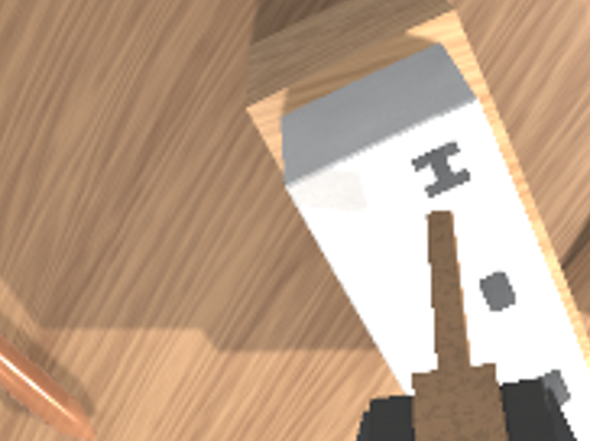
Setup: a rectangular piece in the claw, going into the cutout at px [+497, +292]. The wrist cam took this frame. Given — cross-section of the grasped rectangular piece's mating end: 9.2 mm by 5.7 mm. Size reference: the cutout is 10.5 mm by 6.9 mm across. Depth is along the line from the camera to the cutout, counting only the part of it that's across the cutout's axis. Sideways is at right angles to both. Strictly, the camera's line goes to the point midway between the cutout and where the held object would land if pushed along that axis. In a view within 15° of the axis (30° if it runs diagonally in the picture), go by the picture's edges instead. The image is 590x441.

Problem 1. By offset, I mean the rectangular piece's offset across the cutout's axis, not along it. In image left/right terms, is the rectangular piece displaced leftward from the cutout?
Yes

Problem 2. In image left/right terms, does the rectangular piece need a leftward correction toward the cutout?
No

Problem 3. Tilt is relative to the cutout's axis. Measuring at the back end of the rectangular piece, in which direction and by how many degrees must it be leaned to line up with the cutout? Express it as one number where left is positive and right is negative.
-8.1°

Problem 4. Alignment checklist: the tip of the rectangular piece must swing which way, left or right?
left

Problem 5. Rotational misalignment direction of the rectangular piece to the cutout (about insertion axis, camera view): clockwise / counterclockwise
clockwise

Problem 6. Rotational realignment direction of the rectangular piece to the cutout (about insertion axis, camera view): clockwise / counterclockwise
counterclockwise

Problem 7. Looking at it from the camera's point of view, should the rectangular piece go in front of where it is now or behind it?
behind

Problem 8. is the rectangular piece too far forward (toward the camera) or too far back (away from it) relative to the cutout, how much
too far forward, 26.8 mm
